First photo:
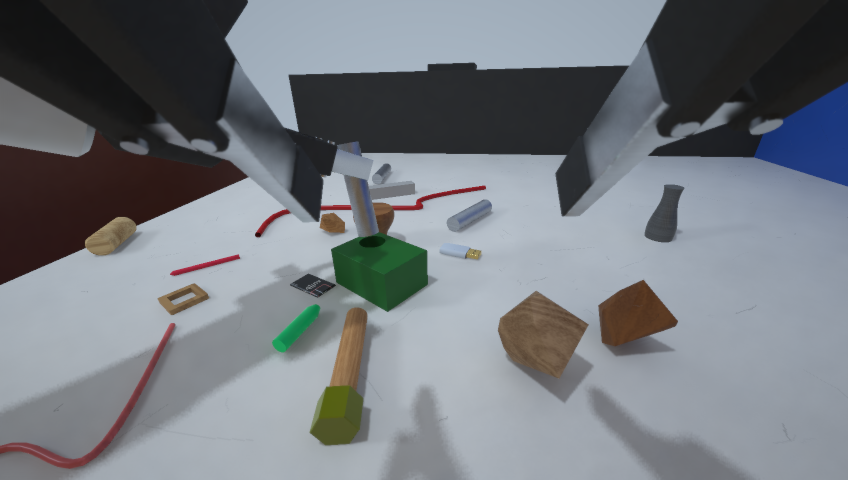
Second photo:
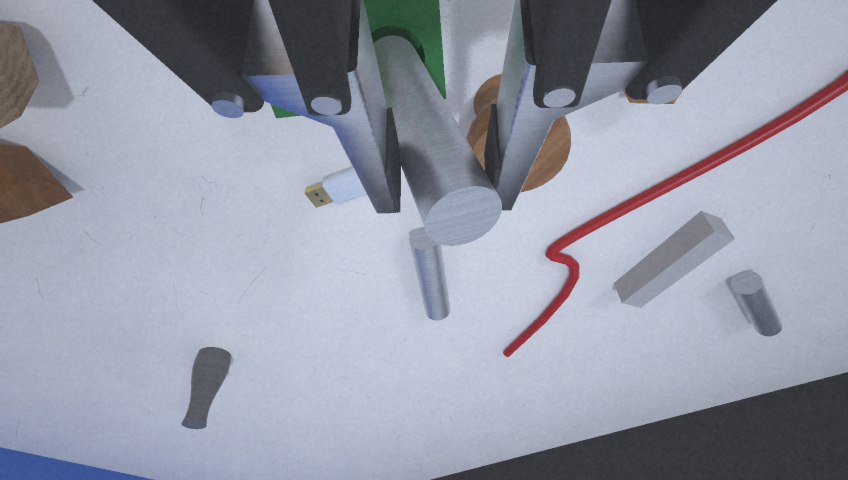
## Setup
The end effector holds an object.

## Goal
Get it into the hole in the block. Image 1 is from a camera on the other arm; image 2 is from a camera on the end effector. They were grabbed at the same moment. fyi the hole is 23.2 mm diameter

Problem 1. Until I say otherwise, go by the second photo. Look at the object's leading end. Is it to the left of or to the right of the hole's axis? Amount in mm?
0.4 mm left
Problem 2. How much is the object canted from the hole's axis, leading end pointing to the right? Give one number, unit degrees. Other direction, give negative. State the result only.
-13
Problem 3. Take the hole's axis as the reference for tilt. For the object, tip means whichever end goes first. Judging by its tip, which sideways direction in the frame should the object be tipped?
Right
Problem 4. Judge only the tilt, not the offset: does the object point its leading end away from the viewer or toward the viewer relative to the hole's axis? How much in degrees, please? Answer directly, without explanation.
1° away
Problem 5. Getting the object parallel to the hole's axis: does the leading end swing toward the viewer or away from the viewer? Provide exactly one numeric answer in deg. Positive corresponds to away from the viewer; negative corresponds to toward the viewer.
-1
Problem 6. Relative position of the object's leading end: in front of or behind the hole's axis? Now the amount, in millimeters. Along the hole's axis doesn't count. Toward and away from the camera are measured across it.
3.0 mm in front
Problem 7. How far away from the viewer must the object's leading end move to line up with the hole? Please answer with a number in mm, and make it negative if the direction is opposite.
3.0
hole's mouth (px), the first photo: [372, 241]
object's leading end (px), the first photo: [368, 233]
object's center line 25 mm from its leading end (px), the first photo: [362, 205]
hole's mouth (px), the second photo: [392, 59]
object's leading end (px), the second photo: [391, 63]
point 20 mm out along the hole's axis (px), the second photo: [391, 87]
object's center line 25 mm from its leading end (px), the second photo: [409, 101]
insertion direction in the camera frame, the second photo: [-0.04, -0.74, 0.68]
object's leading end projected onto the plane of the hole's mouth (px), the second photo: [391, 50]
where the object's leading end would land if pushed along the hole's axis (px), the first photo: [369, 242]
